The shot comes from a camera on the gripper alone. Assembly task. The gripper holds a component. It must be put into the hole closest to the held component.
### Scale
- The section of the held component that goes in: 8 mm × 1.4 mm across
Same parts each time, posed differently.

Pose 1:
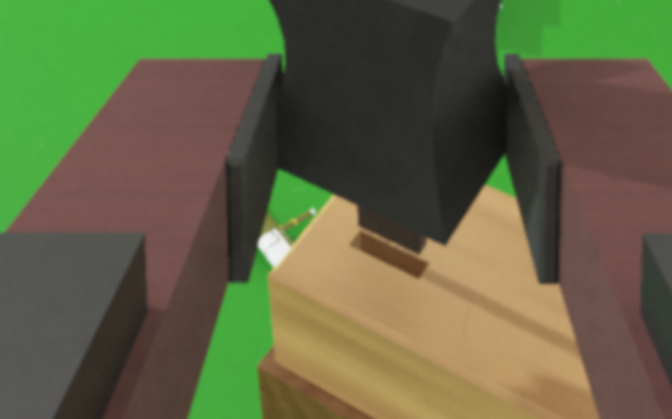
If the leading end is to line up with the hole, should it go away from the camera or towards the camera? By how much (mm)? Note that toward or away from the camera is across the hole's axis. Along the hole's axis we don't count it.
away, 0.2 mm
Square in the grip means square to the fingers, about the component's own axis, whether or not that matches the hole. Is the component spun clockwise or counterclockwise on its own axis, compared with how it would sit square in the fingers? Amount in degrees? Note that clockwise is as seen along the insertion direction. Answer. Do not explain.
clockwise, 30 degrees
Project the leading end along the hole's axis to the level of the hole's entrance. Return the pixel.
(391, 255)

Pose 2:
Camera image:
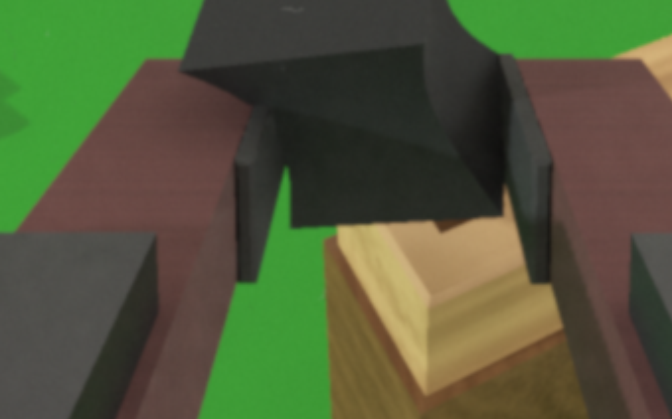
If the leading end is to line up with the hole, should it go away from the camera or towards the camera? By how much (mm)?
away, 3.7 mm
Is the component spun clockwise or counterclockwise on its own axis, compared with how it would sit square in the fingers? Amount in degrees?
clockwise, 7 degrees
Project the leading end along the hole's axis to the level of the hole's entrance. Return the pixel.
(441, 235)

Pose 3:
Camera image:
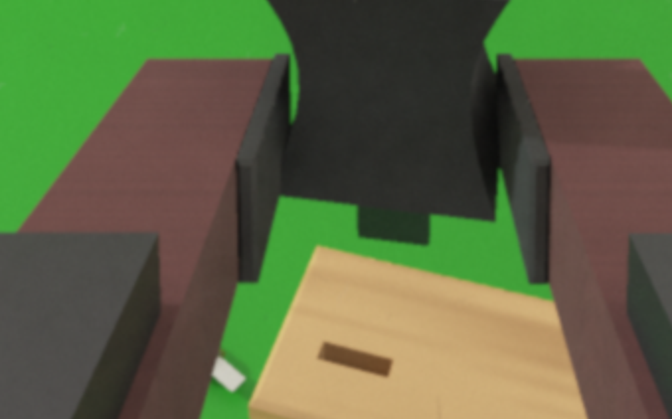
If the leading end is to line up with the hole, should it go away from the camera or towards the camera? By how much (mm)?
away, 1.0 mm
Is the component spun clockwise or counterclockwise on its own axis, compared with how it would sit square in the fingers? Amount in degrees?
clockwise, 9 degrees
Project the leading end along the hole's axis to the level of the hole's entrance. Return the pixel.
(394, 366)

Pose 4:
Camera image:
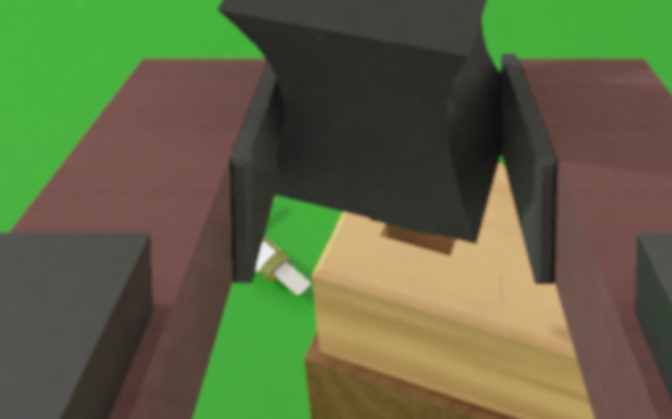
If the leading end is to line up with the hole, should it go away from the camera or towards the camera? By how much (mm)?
away, 5.7 mm
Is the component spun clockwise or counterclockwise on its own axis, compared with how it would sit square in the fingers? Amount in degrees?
clockwise, 18 degrees
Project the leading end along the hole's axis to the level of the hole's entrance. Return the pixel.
(405, 279)
